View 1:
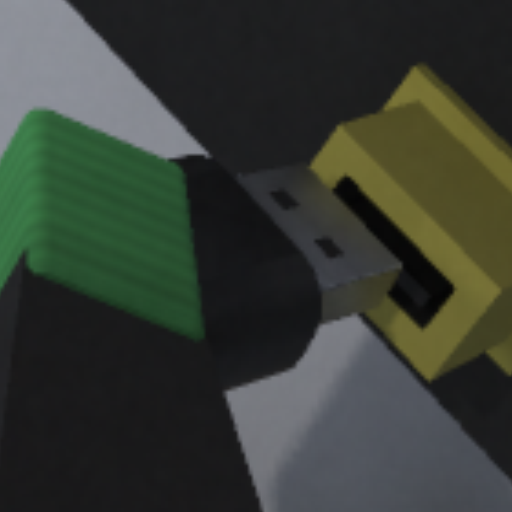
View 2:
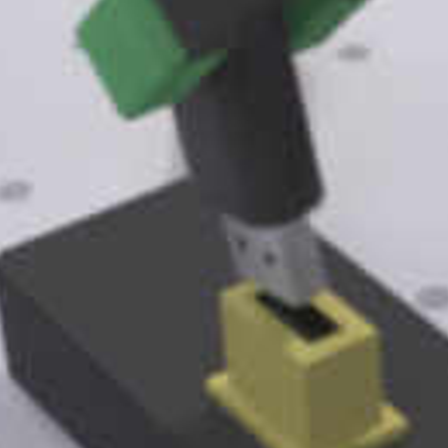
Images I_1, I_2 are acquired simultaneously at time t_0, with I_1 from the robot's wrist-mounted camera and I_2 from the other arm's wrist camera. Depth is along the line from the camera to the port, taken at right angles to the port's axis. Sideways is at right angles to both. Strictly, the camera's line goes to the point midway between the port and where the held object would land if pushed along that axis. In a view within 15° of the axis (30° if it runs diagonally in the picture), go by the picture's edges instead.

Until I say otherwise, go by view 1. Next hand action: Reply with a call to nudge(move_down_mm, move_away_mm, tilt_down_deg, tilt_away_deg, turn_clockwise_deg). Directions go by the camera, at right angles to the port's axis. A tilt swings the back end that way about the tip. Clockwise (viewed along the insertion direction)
nudge(2.5, -1.3, 4, -7, 4)
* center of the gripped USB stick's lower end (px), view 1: (341, 232)
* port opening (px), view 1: (383, 251)
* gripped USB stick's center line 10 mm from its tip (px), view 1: (257, 255)
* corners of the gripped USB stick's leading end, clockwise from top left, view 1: (303, 158), (405, 265), (380, 308), (280, 201)
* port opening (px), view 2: (297, 312)
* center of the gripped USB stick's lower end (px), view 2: (282, 283)
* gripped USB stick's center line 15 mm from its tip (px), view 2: (254, 173)
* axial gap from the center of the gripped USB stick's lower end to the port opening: 2.6 mm
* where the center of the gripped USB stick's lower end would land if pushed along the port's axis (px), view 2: (283, 301)
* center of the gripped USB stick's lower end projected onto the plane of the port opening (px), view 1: (358, 225)
